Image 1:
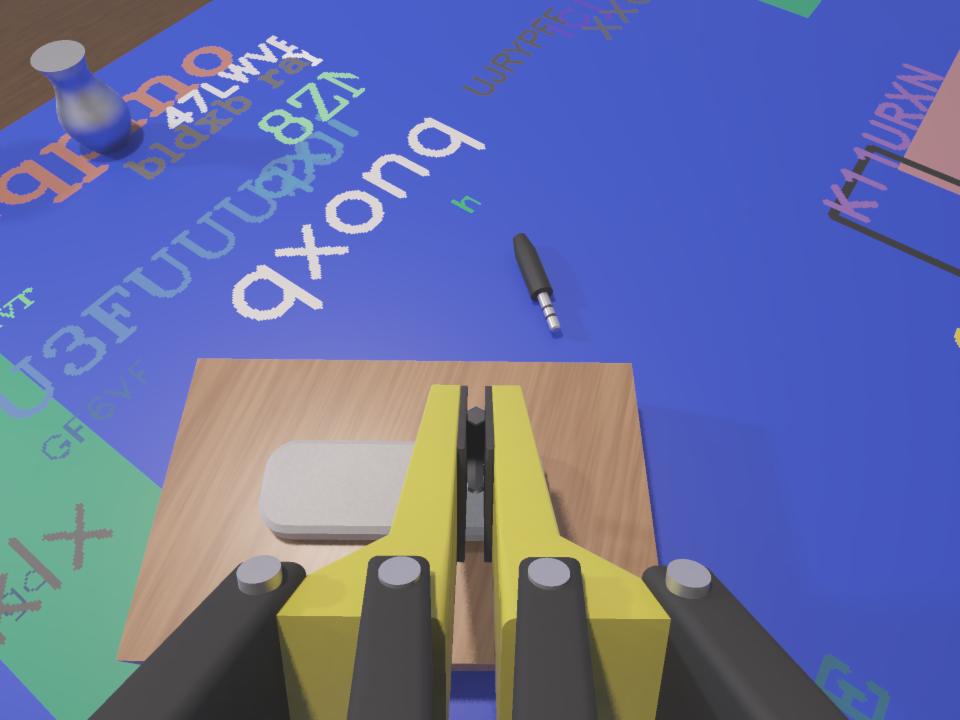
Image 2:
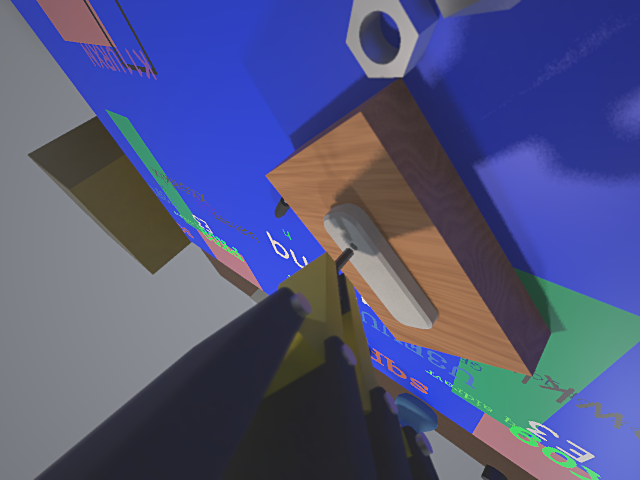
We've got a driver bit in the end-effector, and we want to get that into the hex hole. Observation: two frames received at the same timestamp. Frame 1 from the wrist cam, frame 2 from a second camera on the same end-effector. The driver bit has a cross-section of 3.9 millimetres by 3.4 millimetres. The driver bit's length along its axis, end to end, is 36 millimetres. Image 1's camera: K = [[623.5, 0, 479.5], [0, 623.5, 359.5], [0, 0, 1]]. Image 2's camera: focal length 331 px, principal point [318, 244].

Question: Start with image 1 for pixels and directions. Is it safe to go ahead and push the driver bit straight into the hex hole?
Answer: Yes. It's lined up and straight, so push it straight in.
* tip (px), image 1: [475, 482]
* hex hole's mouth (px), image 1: [475, 485]
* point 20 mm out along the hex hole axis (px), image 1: [476, 453]
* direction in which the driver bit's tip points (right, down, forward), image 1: [-0.01, 0.50, 0.87]
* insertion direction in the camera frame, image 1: [-0.01, 0.50, 0.86]
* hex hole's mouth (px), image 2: [353, 246]
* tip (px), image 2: [350, 250]
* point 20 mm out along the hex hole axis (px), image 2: [322, 282]
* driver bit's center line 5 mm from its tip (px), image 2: [343, 259]
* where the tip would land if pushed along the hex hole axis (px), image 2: [353, 246]
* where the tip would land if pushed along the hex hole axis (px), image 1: [475, 485]
